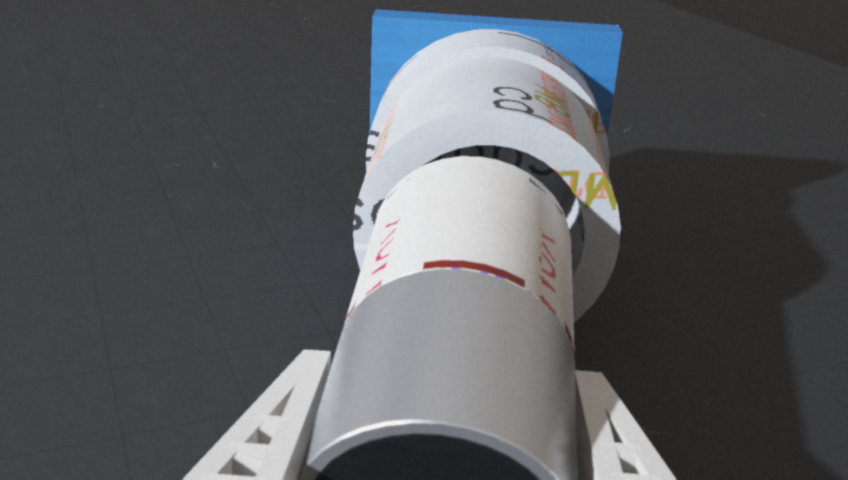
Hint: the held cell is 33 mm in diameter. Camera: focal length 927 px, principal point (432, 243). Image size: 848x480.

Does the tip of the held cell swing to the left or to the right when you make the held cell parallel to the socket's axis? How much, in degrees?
Left, 3 degrees

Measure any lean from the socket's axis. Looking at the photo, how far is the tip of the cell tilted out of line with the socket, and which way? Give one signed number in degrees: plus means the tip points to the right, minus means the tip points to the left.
3°

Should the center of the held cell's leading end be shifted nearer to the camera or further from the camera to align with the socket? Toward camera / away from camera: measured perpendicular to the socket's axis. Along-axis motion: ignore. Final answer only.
Further

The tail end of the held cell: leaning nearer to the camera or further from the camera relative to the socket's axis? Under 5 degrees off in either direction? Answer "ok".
Further

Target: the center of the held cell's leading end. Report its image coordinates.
(471, 242)

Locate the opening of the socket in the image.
(485, 238)

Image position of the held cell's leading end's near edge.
(473, 155)

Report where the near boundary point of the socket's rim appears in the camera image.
(488, 144)

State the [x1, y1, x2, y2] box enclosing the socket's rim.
[388, 145, 584, 323]

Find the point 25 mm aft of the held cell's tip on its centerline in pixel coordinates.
(459, 334)

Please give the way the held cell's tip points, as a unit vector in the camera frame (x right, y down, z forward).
[0.11, -0.54, 0.84]

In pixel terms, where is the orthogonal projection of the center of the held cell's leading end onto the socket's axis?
(485, 247)

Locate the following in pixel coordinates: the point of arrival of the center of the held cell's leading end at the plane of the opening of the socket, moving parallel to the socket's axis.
(472, 233)

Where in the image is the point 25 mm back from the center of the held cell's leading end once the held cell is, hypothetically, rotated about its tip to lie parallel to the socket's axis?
(468, 317)
